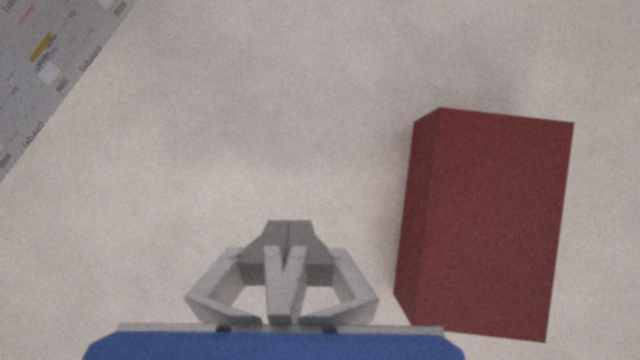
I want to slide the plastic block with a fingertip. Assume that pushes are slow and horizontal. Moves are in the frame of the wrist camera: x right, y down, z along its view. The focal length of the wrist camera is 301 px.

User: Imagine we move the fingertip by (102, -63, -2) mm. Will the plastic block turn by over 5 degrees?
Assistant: Yes

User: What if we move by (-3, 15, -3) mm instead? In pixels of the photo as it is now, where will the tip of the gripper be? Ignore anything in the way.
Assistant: (284, 267)

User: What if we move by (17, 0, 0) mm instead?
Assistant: (326, 232)
